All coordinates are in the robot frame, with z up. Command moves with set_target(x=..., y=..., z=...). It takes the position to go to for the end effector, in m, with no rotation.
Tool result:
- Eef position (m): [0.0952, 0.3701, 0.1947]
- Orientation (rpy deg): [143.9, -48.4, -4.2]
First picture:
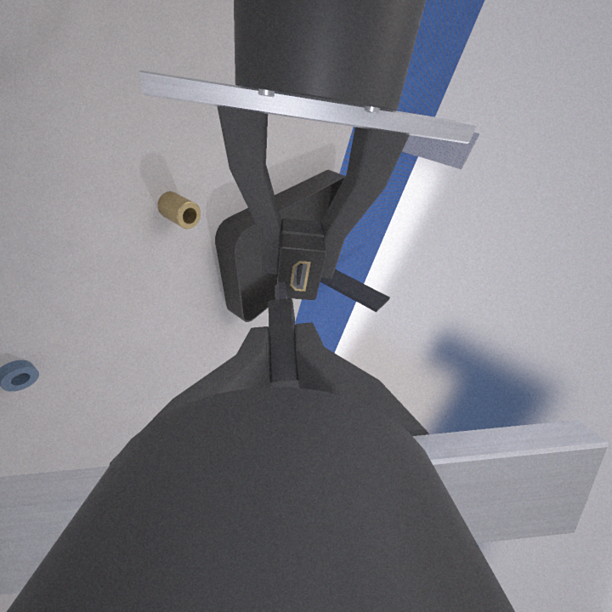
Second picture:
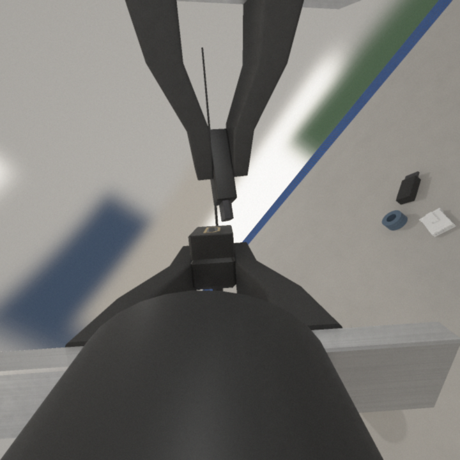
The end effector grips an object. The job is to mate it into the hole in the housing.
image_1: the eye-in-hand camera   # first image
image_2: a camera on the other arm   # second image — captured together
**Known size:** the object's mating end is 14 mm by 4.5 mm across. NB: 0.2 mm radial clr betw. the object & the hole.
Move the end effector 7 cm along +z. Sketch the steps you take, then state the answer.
Now at [0.0952, 0.3701, 0.1947]
Move by [0.0000, 0.0000, 0.0700]
x: 0.0952 + 0.0000 = 0.0952
y: 0.3701 + 0.0000 = 0.3701
z: 0.1947 + 0.0700 = 0.2647
=> set_target(x=0.0952, y=0.3701, z=0.2647)
